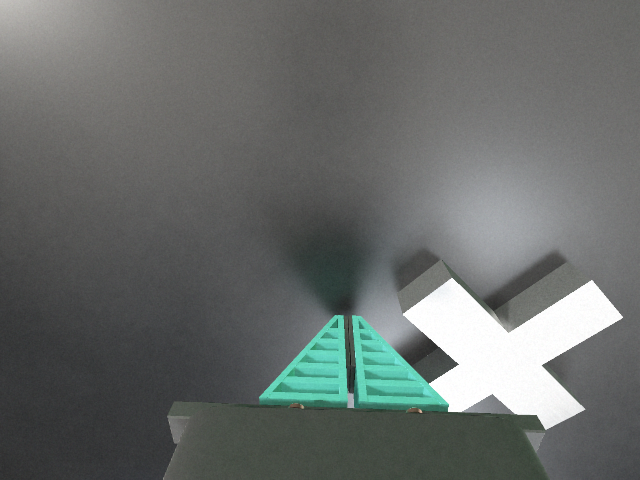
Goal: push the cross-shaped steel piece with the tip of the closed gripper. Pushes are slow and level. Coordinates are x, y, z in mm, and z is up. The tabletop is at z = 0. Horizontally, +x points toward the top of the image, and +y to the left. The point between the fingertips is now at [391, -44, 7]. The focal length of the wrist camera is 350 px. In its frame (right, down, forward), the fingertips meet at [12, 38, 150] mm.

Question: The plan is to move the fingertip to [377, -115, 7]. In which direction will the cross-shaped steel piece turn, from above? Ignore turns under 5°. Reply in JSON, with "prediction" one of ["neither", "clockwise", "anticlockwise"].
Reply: {"prediction": "neither"}

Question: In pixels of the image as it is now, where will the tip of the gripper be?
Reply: [508, 356]
